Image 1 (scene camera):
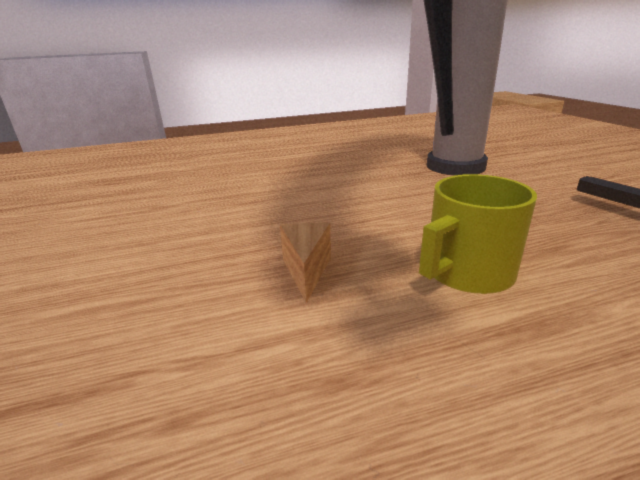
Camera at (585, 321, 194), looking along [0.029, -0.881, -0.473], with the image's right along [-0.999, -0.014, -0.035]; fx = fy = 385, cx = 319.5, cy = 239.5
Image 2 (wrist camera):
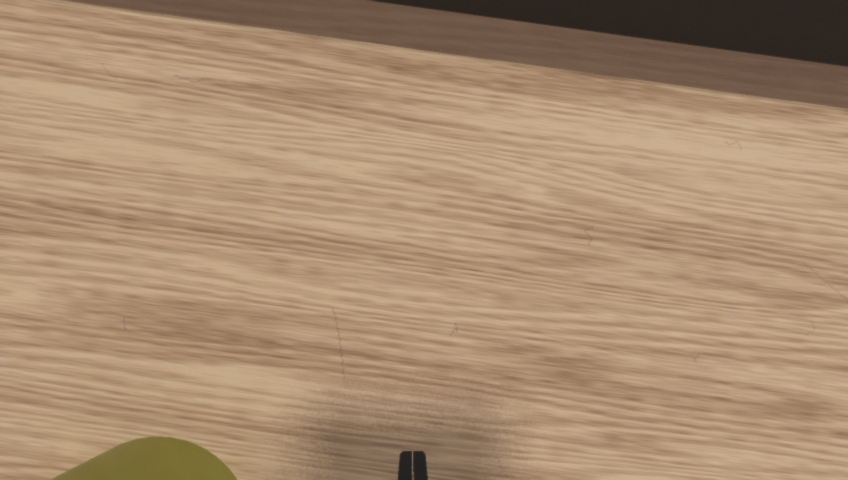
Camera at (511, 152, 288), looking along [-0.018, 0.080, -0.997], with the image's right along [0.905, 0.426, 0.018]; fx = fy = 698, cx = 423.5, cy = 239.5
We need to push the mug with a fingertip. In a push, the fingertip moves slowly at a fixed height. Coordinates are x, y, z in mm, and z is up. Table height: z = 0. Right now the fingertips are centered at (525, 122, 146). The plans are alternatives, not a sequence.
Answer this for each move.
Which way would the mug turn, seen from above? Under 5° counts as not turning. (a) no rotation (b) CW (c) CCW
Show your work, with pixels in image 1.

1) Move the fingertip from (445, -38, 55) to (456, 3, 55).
Center of mass: (471, 239)
Path: (472, 187) to (475, 203)
Looking along the push, its line passes 1 mm left of the center of mass.
That leaves almost no lever to turn it.
Answer: a

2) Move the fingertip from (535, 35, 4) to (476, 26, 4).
Center of mass: (471, 239)
Path: (388, 273) to (452, 267)
Looking along the push, its line passes 1 mm left of the center of mass.
That leaves almost no lever to turn it.
Answer: a

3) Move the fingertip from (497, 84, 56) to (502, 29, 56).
Center of mass: (471, 239)
Path: (456, 249) to (431, 216)
Looking along the push, its line passes 38 mm left of the center of mass.
Pushing on the left turns it clockwise.
Answer: b

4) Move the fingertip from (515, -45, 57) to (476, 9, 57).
Center of mass: (471, 239)
Path: (399, 185) to (455, 206)
The line of the push goes through the center of mass.
That leaves almost no lever to turn it.
Answer: a

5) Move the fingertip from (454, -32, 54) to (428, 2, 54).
Center of mass: (471, 239)
Path: (464, 191) to (507, 204)
Looking along the push, its line passes 43 mm left of the center of mass.
Pushing on the left turns it clockwise.
Answer: b

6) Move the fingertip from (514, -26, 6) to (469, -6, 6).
Center of mass: (471, 239)
Path: (400, 239) to (450, 248)
Looking along the push, its line passes 27 mm left of the center of mass.
Pushing on the left turns it clockwise.
Answer: b

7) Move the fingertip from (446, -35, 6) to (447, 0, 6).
Center of mass: (471, 239)
Path: (465, 233) to (476, 250)
Looking along the push, its line passes 16 mm left of the center of mass.
Pushing on the left turns it clockwise.
Answer: b

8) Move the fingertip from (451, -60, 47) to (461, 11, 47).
Center of mass: (471, 239)
Path: (458, 187) to (470, 216)
The line of the push goes through the center of mass.
That leaves almost no lever to turn it.
Answer: a
